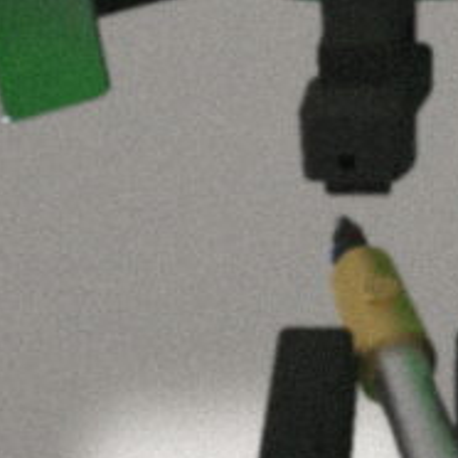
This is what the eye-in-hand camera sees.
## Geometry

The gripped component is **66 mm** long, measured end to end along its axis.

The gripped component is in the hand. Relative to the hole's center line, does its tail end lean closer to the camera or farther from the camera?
Closer

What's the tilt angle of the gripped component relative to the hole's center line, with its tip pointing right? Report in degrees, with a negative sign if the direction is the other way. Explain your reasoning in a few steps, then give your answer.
Tip at [342, 222]
50 mm back along its center line: [409, 395]
If it were straight, that would be at [303, 457]
The difference has a component of 93.4 px right
At about 6.96 px/mm, that's 93.4 / 6.96 = 13.4 mm
Its tail end leans asin(13.4 / 50) = 16° that way, so its tip points left
Answer: -16

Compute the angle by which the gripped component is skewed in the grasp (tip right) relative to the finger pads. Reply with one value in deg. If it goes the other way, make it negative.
-18

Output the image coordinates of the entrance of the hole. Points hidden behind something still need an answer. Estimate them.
[347, 162]

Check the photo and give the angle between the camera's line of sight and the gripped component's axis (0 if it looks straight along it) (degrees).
31°

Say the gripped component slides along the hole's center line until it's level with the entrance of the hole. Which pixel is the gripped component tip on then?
[351, 164]

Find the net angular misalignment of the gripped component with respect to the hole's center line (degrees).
20°
